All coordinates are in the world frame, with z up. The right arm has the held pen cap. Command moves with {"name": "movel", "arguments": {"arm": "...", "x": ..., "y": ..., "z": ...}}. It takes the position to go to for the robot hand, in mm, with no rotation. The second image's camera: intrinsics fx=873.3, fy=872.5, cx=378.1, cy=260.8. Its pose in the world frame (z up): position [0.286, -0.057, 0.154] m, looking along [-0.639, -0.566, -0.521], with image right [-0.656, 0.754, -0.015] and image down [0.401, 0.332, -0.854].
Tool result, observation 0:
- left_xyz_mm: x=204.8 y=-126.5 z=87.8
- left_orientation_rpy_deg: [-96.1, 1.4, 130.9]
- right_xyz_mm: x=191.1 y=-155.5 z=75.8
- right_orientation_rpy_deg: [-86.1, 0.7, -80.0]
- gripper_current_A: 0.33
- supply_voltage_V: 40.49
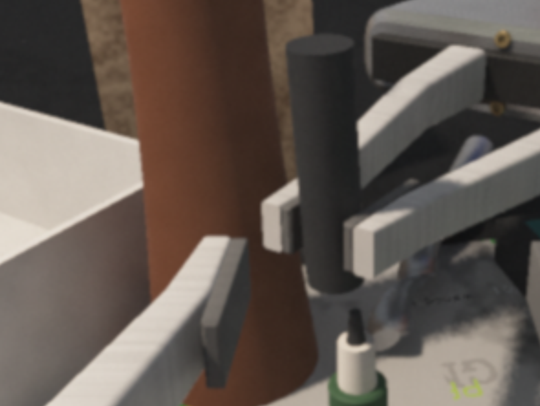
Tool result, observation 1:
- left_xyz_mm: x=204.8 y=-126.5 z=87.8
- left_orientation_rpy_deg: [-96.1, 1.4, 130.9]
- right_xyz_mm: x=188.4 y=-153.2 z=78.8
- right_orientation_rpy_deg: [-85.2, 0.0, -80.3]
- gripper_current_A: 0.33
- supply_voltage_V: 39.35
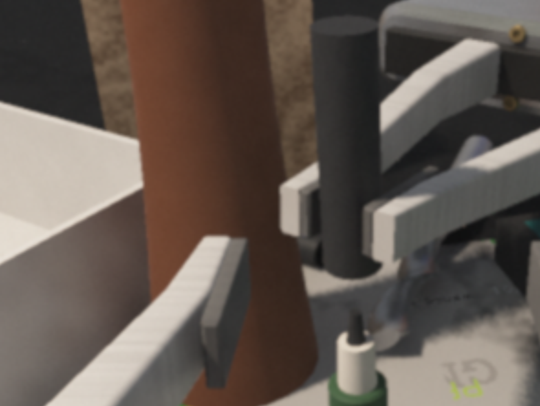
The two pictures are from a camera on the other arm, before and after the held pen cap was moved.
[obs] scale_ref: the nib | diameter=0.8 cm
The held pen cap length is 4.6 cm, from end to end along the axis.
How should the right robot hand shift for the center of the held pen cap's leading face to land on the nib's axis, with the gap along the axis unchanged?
{"name": "movel", "arguments": {"arm": "right", "x": 188.4, "y": -153.2, "z": 78.8}}

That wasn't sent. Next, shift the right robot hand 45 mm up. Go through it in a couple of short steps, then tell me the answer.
Now at x=188.4 y=-153.2 z=78.8
Move by x=0.0 y=0.0 z=45.0
x: 188.4 + 0.0 = 188.4
y: -153.2 + 0.0 = -153.2
z: 78.8 + 45.0 = 123.8
Final answer: {"name": "movel", "arguments": {"arm": "right", "x": 188.4, "y": -153.2, "z": 123.8}}
